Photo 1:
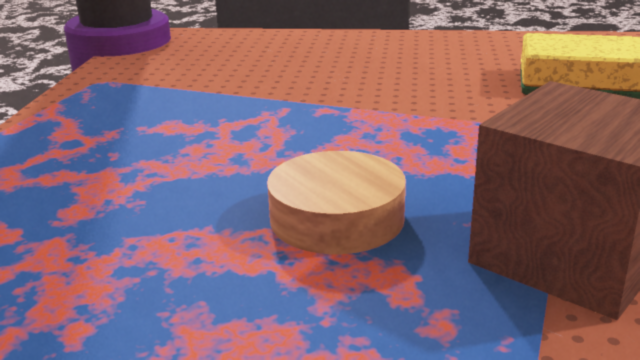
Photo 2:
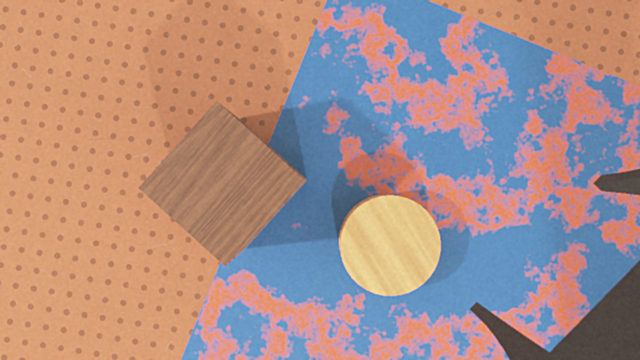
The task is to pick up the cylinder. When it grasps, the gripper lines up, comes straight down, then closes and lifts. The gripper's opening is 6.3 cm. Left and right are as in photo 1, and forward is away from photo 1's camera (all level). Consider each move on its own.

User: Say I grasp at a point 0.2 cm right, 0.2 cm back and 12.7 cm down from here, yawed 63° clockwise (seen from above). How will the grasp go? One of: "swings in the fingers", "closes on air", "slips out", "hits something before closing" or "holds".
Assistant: hits something before closing

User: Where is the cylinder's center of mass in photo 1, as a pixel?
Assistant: (336, 198)

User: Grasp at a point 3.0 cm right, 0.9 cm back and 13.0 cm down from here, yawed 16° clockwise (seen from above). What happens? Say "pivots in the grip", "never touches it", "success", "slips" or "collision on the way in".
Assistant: collision on the way in

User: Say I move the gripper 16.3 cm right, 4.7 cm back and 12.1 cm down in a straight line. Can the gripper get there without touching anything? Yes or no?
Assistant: No
